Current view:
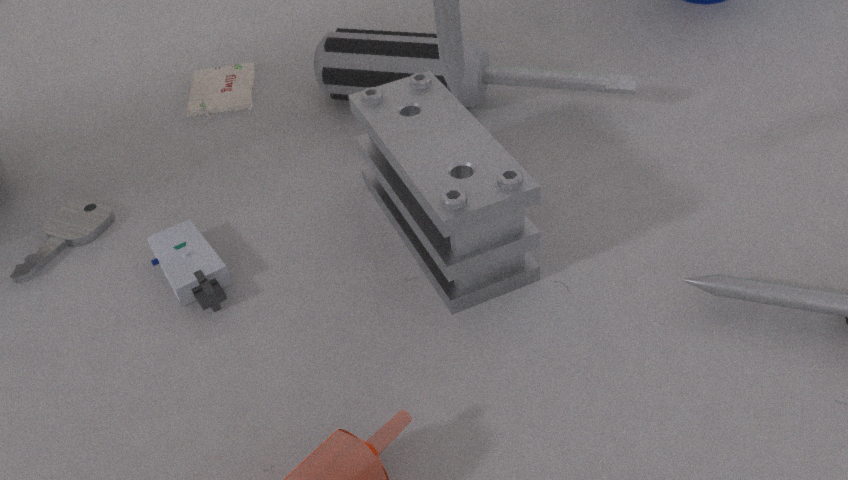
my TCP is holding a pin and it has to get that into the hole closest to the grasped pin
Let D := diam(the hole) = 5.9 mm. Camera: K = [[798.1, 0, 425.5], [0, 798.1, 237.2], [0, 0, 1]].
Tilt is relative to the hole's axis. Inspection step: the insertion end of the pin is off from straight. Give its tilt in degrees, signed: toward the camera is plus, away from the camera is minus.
-12°
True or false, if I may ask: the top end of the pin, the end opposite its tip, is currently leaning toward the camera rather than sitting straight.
True
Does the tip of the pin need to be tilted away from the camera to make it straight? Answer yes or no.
no
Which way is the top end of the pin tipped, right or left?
It's tipped left.
